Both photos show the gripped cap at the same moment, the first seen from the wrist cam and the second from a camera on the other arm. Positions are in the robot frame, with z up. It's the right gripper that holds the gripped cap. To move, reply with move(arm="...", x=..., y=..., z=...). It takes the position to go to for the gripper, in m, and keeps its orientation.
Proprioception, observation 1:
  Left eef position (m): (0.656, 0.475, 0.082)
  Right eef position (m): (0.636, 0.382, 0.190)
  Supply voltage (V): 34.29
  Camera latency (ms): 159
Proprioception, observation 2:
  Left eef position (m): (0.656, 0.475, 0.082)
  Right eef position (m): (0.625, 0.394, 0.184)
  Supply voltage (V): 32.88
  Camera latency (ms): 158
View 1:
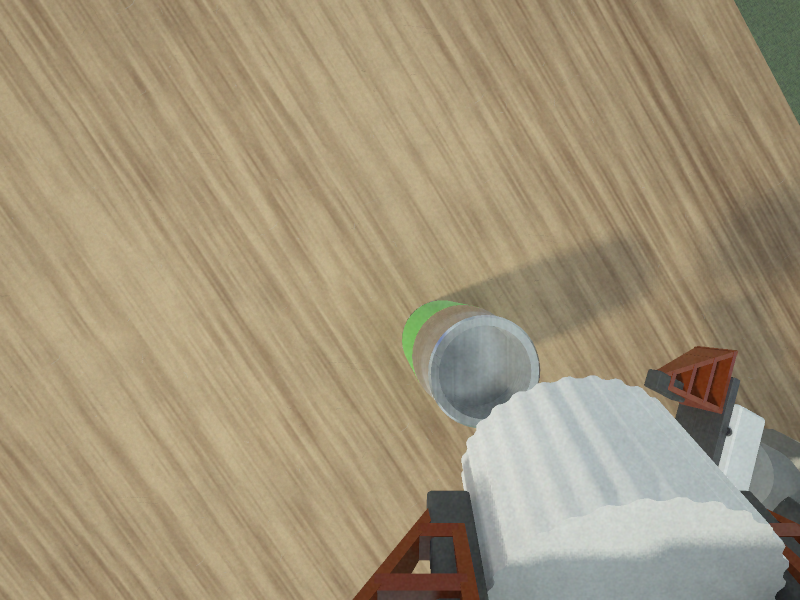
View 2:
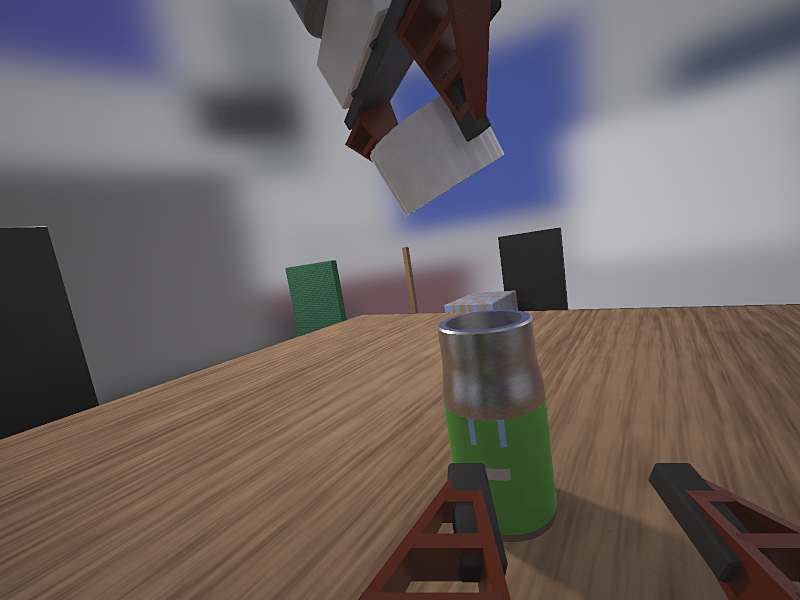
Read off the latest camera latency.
158 ms
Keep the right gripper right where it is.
move(arm="right", x=0.625, y=0.394, z=0.184)
